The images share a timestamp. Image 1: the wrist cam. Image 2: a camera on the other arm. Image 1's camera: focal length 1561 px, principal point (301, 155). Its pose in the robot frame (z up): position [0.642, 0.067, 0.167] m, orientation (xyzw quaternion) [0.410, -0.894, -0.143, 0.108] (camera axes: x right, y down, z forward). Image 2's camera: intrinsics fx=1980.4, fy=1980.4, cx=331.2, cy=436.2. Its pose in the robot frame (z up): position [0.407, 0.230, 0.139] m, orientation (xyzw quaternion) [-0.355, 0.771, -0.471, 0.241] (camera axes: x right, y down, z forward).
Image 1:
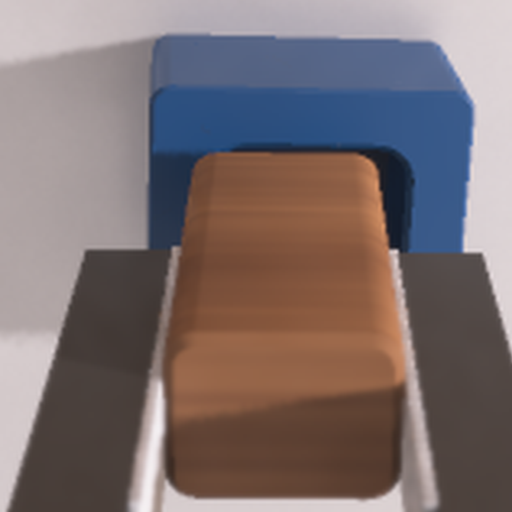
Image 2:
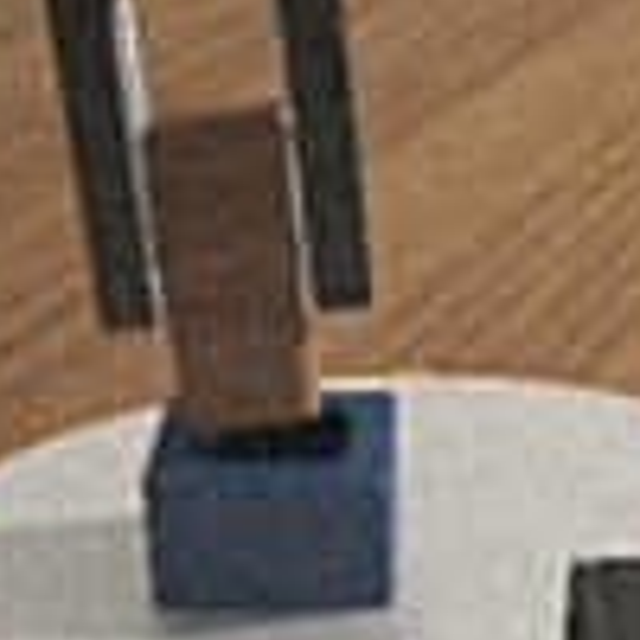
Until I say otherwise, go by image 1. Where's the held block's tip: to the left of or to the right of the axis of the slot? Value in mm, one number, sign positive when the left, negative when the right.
+2
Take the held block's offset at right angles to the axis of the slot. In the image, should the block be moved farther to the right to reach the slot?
Yes
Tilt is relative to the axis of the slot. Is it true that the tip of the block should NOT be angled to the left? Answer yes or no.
no
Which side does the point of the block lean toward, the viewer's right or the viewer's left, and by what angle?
The viewer's right, 4°
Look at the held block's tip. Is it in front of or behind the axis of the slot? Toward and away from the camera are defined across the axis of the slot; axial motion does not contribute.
in front
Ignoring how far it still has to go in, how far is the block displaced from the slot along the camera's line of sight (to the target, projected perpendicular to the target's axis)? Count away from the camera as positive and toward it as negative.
-2 mm
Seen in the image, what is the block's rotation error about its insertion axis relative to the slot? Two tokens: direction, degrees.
anticlockwise 2
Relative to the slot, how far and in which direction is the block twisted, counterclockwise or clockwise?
It's twisted 2° counterclockwise.
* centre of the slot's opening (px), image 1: (308, 224)
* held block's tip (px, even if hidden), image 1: (284, 218)
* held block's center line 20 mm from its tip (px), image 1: (284, 312)
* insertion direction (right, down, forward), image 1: [-0.08, -0.34, 0.94]
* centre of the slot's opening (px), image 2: (273, 434)
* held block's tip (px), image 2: (253, 405)
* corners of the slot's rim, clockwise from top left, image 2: (207, 409), (350, 408), (343, 460), (193, 461)
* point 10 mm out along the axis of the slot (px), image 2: (269, 362)
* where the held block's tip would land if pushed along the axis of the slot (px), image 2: (255, 428)
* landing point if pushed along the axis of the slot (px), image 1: (282, 205)
